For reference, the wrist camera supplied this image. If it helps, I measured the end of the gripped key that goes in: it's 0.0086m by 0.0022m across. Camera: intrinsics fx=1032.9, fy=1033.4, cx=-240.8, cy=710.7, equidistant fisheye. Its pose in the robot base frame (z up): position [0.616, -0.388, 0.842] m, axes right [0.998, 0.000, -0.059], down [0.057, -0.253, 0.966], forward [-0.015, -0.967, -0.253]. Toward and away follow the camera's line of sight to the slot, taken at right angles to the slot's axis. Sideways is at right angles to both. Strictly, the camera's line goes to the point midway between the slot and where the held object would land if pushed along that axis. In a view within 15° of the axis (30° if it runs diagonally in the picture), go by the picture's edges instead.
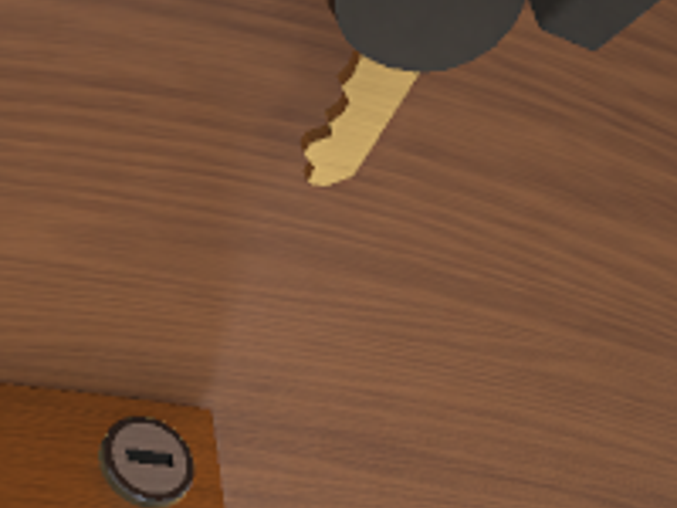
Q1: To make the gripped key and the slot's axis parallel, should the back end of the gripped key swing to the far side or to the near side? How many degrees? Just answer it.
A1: 0°
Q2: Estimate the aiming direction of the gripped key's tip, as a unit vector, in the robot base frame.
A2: [0.00, -1.00, 0.00]
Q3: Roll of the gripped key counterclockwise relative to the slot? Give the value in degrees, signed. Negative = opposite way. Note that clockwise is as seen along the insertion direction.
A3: 3
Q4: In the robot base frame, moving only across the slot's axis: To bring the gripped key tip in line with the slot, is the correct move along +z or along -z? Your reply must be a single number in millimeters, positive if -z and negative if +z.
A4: -4.9
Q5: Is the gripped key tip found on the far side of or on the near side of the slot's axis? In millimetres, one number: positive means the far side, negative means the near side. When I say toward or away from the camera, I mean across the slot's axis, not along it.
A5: 4.2
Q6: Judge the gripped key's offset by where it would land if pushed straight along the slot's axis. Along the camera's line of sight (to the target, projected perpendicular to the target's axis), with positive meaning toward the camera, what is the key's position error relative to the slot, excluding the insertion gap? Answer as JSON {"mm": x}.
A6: {"mm": -4.2}
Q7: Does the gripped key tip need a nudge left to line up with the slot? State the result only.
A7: No
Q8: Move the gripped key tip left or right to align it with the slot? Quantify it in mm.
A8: 2.5 mm right
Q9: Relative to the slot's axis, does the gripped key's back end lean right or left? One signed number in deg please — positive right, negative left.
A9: 0
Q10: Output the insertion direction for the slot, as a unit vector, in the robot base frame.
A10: [0.00, -1.00, 0.00]
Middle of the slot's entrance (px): (149, 457)
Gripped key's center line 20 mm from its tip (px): (378, 72)
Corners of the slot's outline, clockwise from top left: (125, 447), (172, 453), (174, 467), (126, 461)
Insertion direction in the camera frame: [0.00, 0.25, 0.97]
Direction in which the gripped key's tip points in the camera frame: [0.00, 0.25, 0.97]
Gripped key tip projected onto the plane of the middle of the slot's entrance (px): (148, 434)
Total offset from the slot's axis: 4.9 mm
